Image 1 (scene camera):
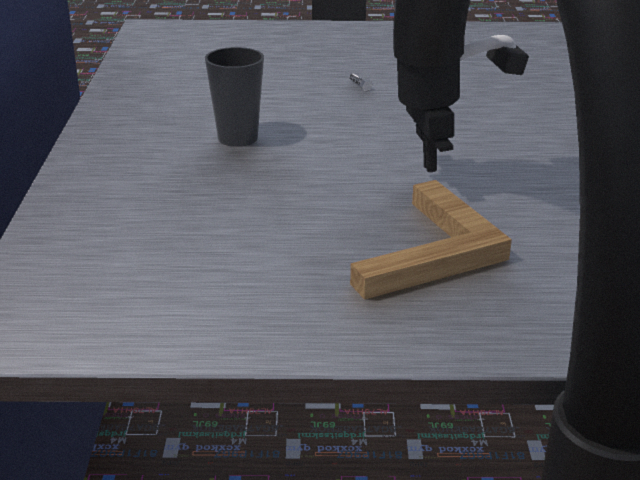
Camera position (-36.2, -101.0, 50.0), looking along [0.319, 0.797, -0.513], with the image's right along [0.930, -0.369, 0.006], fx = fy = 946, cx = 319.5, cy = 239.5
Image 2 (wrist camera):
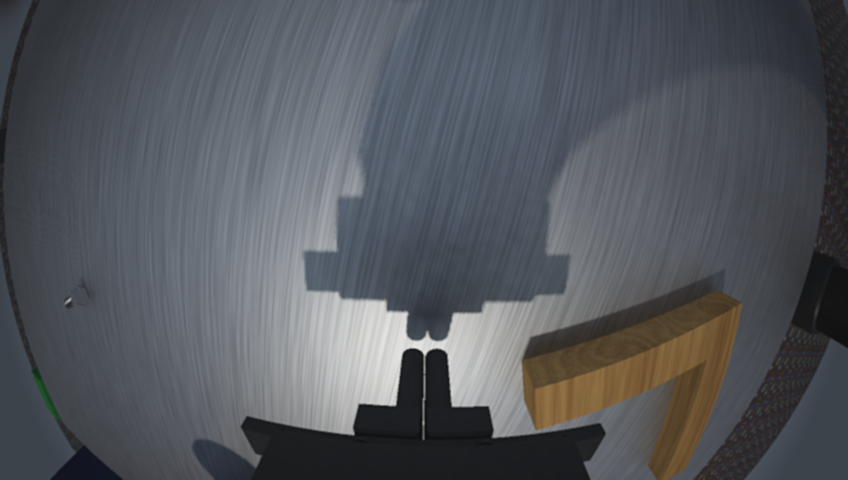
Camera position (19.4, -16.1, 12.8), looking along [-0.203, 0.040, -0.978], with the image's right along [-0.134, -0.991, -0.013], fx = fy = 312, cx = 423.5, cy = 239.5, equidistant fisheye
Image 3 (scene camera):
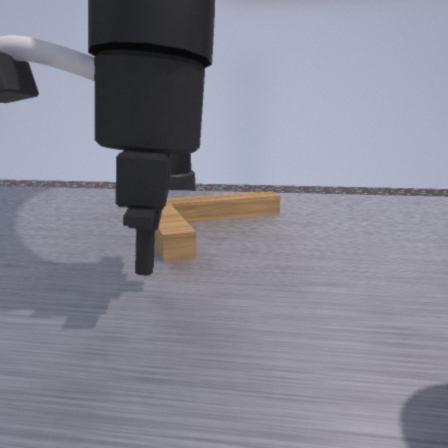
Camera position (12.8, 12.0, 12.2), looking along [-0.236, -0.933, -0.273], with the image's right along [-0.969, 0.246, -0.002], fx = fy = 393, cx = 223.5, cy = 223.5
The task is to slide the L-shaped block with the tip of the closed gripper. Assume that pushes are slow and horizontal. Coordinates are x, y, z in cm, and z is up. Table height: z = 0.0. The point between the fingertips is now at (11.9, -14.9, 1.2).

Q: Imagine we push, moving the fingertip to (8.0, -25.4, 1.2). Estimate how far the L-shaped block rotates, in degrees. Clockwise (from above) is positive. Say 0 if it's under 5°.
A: 0
